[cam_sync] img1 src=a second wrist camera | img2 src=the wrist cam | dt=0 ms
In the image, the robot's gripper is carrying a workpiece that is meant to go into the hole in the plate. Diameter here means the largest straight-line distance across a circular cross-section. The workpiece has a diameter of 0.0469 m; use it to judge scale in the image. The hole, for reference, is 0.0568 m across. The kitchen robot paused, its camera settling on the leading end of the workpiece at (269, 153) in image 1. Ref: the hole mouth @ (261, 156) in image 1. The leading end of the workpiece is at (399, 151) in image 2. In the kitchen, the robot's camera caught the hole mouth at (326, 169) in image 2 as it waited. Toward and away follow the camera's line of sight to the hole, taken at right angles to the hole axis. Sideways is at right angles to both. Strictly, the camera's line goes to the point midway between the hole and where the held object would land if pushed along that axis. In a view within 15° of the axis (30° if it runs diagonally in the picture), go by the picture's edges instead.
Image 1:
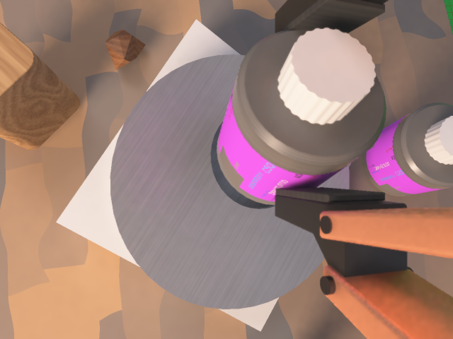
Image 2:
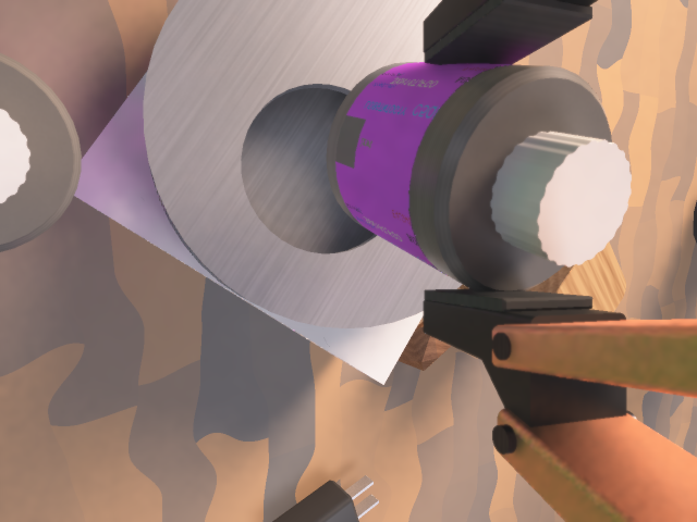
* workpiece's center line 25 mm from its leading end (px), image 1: (287, 128)
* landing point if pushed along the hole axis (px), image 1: (241, 156)
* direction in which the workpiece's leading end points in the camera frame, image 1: [-0.15, 0.33, 0.93]
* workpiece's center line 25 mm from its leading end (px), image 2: (454, 167)
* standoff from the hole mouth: 33 mm
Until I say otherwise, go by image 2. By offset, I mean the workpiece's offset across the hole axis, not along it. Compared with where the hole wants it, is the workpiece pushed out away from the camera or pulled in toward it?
Pushed out
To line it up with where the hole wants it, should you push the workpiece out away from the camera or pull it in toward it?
Pull in
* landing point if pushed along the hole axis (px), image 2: (358, 170)
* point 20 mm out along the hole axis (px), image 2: (345, 157)
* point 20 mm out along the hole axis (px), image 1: (278, 154)
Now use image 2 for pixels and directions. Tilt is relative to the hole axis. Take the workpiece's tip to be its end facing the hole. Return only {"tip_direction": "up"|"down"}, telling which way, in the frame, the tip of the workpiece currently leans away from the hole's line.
{"tip_direction": "up"}
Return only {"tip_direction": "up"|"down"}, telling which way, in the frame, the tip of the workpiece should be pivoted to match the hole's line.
{"tip_direction": "down"}
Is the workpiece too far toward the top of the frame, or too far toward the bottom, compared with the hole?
Too far toward the bottom
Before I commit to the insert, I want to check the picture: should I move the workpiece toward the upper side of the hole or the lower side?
Move it toward the upper side in the picture.
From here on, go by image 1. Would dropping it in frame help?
Yes
